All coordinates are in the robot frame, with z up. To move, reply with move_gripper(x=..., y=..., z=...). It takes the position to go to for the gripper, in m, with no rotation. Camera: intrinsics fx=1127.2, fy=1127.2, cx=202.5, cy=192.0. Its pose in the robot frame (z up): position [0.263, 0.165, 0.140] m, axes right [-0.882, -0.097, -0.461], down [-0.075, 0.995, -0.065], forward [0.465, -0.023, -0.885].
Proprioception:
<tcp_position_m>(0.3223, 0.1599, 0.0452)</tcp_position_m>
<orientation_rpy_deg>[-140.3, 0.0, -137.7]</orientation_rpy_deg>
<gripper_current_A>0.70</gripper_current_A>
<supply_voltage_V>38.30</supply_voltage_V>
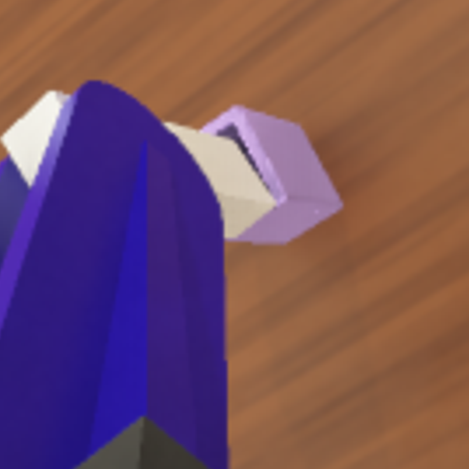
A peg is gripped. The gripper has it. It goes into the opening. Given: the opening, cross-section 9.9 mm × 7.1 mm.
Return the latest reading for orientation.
[-140.3, 0.0, -137.7]
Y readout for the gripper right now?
0.1599 m
